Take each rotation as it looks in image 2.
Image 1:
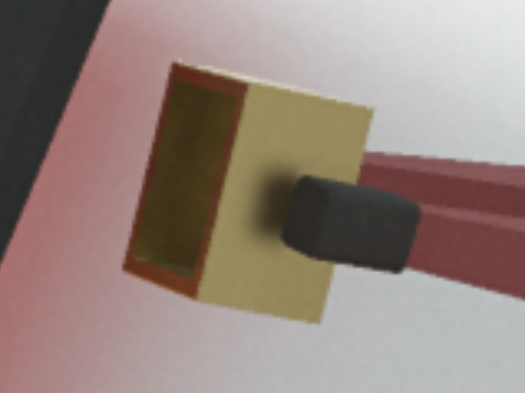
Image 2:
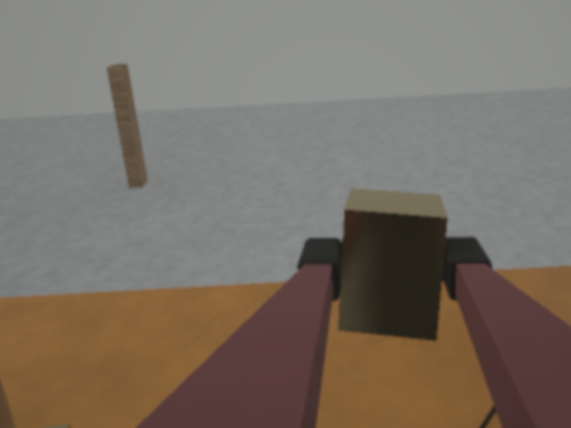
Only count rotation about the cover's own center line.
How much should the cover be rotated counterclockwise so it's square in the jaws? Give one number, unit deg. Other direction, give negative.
5
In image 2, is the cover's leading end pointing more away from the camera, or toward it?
away
